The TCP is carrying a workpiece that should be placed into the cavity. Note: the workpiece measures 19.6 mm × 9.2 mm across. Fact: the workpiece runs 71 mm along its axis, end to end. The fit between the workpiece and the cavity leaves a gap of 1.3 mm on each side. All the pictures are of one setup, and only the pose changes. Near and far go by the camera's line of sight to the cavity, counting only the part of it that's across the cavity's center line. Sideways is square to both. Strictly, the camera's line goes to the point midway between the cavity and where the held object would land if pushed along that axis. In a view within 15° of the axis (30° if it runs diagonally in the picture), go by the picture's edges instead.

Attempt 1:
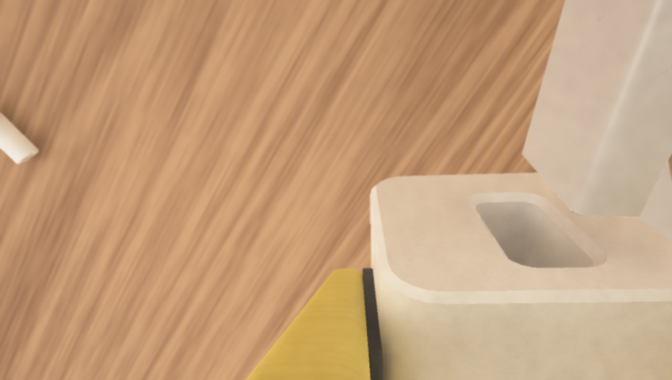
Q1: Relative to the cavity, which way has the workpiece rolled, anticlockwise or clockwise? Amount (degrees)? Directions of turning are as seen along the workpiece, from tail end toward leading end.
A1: 0 degrees

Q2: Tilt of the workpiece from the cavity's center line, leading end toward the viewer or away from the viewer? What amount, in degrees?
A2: away, 5 degrees

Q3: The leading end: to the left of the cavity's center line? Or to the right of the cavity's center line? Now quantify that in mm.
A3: right, 5 mm
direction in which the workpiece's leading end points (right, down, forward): [-0.01, 0.86, 0.51]

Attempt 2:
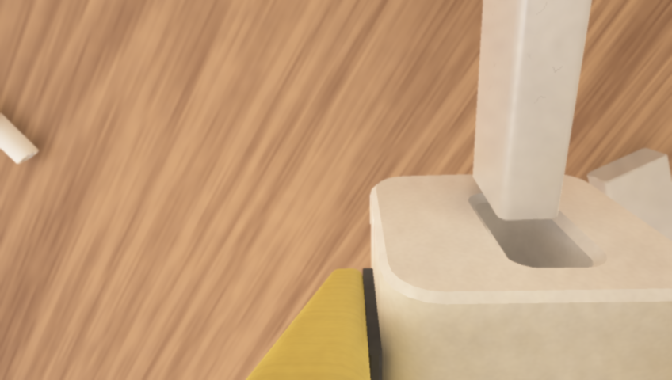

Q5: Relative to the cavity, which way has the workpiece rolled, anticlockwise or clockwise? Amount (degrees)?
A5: clockwise, 3 degrees

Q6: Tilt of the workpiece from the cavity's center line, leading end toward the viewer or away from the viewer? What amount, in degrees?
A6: away, 1 degree

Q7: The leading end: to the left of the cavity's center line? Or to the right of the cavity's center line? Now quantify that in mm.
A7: left, 3 mm
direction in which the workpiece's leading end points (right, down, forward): [0.08, 0.91, 0.40]

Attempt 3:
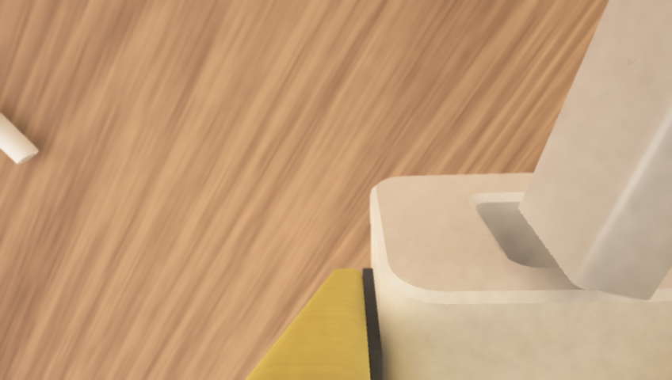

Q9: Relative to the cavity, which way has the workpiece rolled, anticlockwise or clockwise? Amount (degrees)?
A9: clockwise, 3 degrees

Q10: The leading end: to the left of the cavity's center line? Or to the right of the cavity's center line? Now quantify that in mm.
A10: right, 6 mm
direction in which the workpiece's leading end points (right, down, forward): [-0.19, 0.89, 0.42]

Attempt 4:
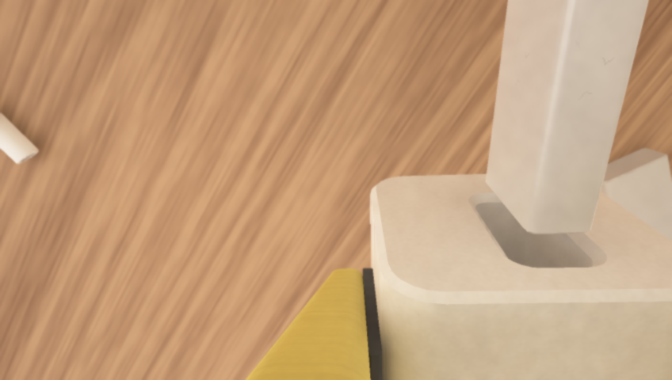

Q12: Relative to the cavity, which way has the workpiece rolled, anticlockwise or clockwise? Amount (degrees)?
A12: 0 degrees

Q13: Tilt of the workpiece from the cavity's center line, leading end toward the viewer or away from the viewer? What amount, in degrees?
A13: 0 degrees

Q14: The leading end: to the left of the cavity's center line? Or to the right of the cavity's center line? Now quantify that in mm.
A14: 0 mm
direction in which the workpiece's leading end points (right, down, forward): [0.04, 0.91, 0.40]

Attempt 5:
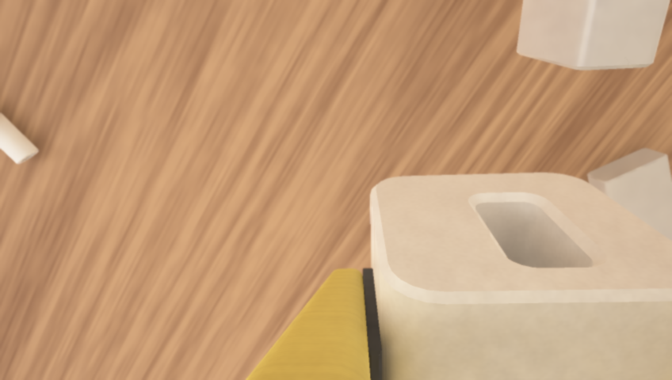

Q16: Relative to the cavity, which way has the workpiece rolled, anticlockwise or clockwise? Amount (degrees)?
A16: 0 degrees

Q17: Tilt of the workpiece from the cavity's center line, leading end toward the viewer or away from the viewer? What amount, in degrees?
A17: away, 1 degree

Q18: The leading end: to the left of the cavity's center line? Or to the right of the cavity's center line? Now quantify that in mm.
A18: right, 2 mm
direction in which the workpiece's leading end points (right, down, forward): [0.05, 0.91, 0.41]

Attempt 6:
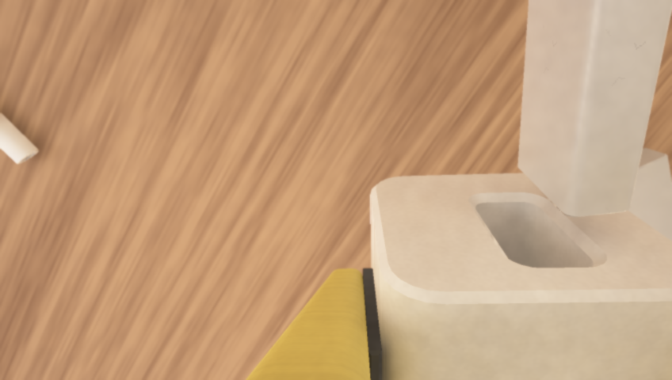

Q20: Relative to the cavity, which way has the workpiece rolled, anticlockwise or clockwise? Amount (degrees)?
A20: 0 degrees

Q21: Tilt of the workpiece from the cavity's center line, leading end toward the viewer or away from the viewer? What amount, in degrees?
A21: away, 5 degrees

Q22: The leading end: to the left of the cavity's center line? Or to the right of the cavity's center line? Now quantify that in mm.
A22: right, 5 mm
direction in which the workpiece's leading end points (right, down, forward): [0.14, 0.89, 0.44]

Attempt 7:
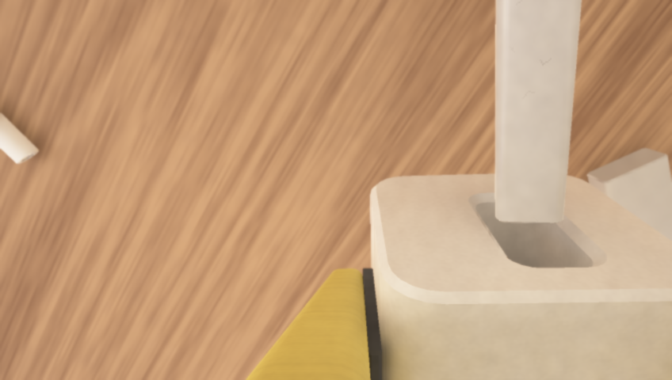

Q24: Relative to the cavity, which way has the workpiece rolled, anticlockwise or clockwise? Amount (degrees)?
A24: clockwise, 18 degrees

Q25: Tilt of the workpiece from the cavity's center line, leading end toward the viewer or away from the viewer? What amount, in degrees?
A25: away, 3 degrees

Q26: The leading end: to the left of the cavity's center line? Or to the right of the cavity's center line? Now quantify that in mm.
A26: left, 1 mm
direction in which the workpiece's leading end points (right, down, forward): [0.16, 0.90, 0.40]

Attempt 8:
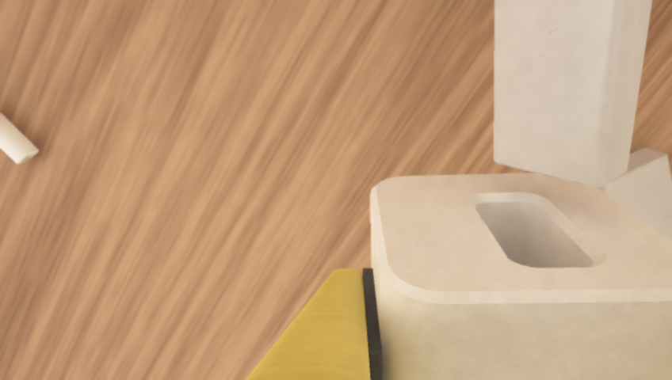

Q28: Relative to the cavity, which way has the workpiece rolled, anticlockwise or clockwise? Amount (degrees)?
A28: anticlockwise, 34 degrees

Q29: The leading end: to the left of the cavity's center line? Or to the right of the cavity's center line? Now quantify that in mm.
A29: right, 2 mm
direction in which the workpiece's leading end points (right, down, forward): [0.15, 0.91, 0.39]
